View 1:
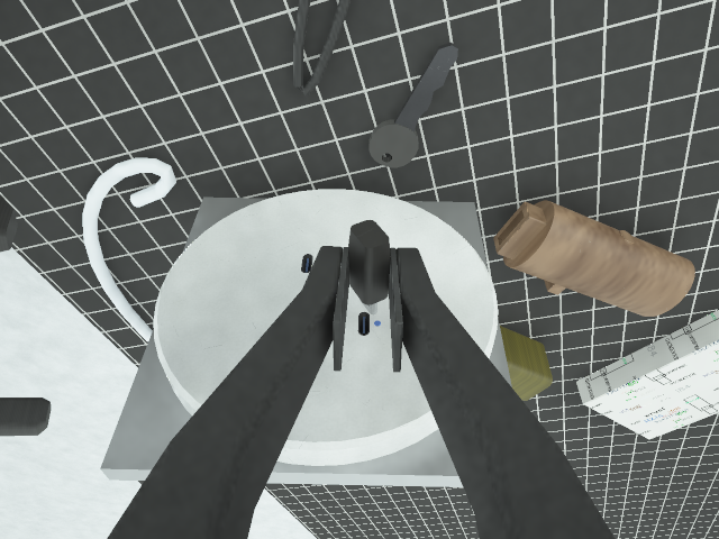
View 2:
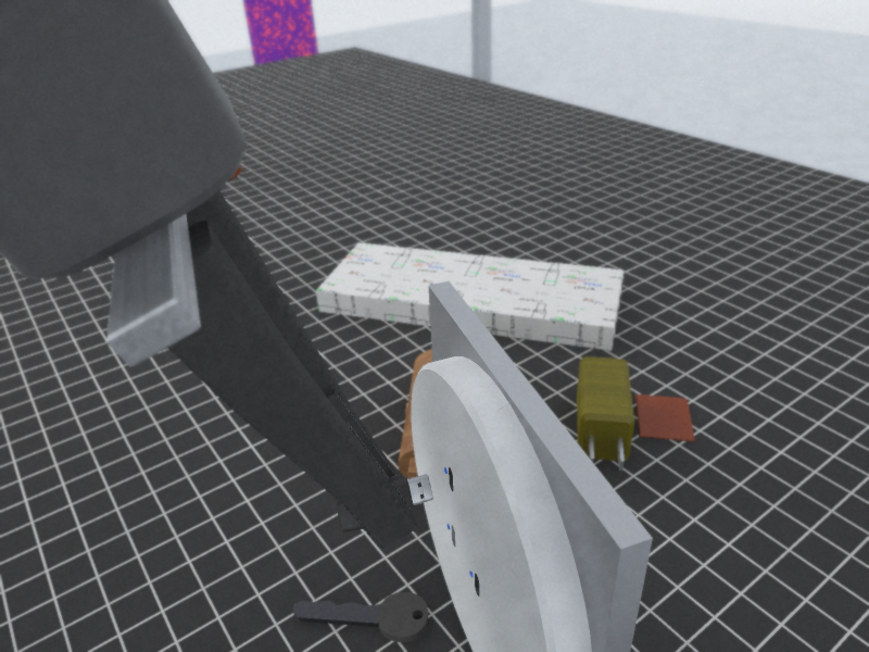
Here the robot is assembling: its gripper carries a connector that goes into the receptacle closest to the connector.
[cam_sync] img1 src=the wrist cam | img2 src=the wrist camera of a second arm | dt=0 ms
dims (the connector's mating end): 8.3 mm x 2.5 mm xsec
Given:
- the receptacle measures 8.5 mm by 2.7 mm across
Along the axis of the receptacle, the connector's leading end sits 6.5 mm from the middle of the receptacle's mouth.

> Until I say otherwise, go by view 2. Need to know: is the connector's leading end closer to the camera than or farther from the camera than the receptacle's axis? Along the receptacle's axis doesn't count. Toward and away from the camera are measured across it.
farther

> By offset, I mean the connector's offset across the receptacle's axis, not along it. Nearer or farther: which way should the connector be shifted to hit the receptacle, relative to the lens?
Nearer

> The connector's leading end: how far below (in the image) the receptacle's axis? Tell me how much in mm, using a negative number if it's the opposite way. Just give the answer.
0.3

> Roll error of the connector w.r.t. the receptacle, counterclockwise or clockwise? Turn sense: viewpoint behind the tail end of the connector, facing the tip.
counterclockwise

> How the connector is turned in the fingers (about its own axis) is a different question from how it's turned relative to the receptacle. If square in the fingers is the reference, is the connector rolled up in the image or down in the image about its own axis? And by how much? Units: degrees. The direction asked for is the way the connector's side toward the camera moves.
up, 31°
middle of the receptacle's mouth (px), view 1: (364, 323)
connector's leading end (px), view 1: (368, 305)
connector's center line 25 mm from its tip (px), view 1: (369, 244)
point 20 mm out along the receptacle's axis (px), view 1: (364, 278)
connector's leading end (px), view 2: (430, 486)
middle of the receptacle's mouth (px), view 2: (451, 479)
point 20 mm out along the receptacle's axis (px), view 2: (388, 497)
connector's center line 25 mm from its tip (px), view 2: (351, 510)
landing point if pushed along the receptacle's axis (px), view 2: (449, 480)
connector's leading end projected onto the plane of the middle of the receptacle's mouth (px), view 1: (368, 319)

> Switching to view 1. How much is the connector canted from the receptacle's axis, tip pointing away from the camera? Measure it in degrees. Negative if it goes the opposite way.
0

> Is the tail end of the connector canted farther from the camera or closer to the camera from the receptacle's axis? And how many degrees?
0°
